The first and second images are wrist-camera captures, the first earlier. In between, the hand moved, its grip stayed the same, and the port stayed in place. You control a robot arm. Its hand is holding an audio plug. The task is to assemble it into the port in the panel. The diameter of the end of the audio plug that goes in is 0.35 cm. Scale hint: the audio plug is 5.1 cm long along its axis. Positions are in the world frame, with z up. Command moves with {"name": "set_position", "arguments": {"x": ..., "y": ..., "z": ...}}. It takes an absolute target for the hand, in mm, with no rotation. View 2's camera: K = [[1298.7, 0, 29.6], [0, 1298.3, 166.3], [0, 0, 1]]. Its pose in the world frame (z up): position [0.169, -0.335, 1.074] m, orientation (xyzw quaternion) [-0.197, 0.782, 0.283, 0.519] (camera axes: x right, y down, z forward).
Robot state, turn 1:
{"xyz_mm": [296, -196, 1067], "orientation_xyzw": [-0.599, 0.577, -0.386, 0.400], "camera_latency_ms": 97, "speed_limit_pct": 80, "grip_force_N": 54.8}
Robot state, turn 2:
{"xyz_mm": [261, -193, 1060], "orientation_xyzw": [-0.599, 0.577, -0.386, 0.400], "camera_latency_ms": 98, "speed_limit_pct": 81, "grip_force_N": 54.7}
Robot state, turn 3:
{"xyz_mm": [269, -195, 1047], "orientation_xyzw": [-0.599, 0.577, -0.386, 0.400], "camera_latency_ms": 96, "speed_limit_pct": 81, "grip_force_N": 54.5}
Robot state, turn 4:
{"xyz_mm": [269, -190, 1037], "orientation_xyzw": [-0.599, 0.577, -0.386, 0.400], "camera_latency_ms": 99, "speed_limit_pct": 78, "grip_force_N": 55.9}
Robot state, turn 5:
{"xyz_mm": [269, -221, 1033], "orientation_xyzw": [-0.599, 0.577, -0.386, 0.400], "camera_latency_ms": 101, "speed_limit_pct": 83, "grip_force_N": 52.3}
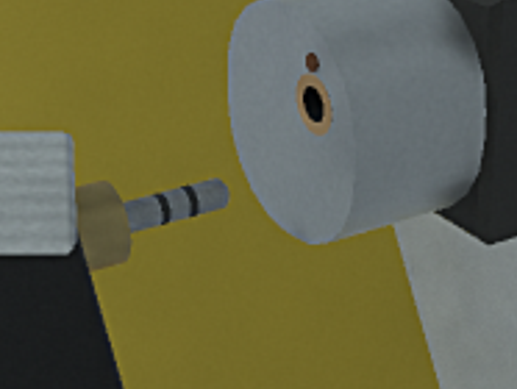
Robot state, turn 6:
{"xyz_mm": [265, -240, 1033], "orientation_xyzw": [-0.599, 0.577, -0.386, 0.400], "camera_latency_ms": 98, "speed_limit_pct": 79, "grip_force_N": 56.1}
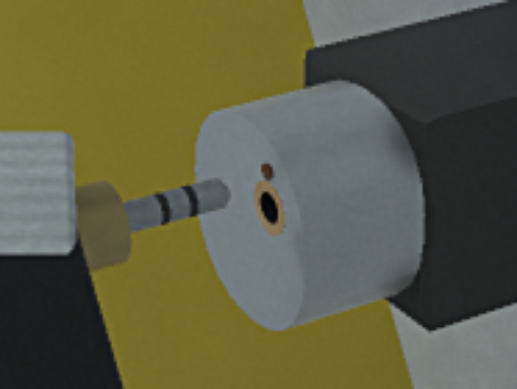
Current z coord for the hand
1033
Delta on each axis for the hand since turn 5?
[-4, -19, 0]
